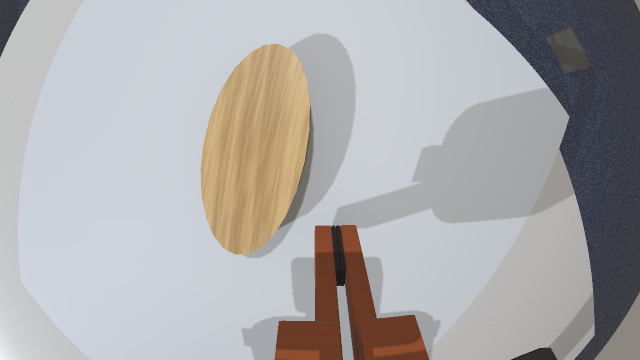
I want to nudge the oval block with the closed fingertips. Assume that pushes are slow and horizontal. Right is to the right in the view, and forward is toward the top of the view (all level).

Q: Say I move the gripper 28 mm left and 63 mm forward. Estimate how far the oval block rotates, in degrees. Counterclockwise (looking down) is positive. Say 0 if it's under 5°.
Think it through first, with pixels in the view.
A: The push goes from (335, 233) to (278, 106).
In the view, it goes mostly up.
The center of mass is at (256, 150).
The push's line passes right of the center of mass.
Pushing up, right of the center of mass, turns it counterclockwise.
Answer: 21

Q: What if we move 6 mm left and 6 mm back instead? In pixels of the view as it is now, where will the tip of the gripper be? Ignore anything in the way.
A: (323, 245)

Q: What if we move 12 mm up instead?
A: (338, 242)

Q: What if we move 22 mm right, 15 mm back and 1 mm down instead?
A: (375, 258)

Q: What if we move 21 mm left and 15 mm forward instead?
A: (293, 205)

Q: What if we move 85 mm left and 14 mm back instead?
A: (184, 252)
